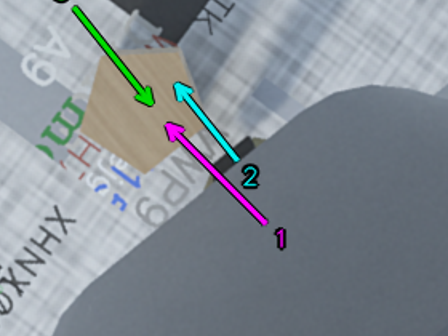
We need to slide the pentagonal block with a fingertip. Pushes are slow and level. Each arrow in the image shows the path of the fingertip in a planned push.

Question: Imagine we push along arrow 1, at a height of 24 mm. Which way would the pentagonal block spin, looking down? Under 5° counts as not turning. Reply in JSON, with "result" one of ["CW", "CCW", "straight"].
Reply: {"result": "straight"}
